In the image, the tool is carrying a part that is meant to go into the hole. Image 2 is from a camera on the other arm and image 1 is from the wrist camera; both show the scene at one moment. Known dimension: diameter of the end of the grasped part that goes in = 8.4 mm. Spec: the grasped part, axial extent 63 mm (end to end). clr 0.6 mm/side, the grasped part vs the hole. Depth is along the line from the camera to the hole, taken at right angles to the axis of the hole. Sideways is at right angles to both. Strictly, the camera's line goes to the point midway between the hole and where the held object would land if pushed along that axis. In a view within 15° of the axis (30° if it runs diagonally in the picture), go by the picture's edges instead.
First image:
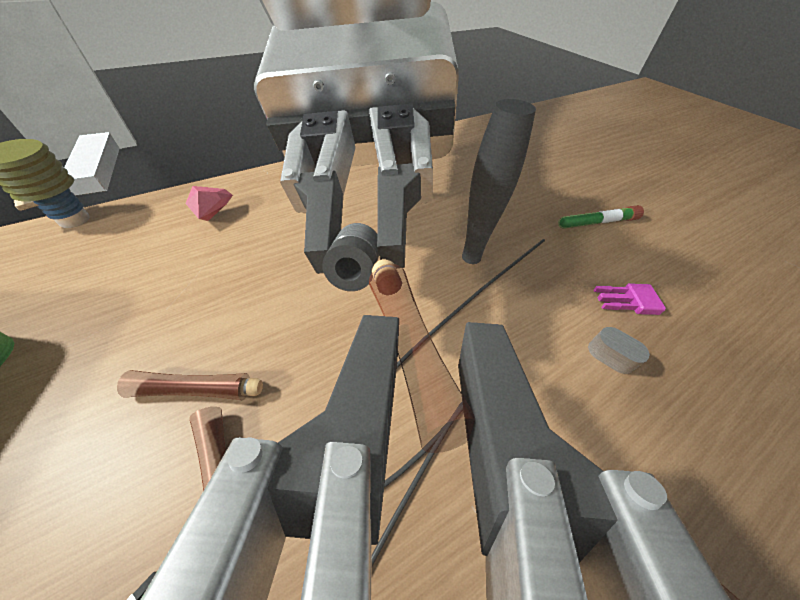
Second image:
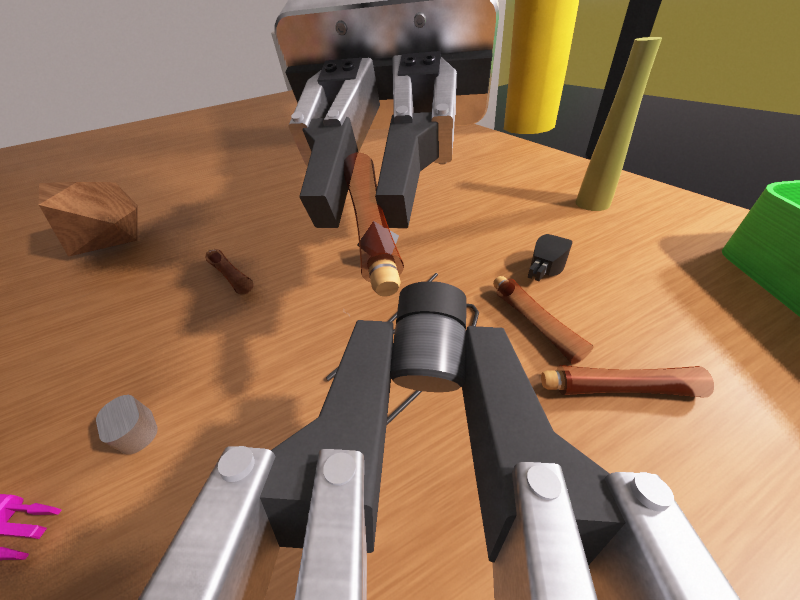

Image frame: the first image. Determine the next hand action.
Swing the part's rear end 20° left, pivoting on its leading end. Shift the part 11 mm left and 6 mm away from the camera. Then slide it straight in.
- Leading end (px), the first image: [382, 267]
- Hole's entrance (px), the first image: [348, 269]
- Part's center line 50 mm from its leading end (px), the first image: [429, 384]
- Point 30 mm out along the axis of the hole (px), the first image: [326, 318]
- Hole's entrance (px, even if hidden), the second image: [432, 298]
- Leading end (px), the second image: [387, 289]
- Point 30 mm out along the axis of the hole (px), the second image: [438, 217]
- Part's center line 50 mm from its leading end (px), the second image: [362, 187]
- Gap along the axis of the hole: 1 mm
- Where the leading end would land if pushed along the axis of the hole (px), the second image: [386, 293]
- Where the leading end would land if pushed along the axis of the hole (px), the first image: [383, 266]
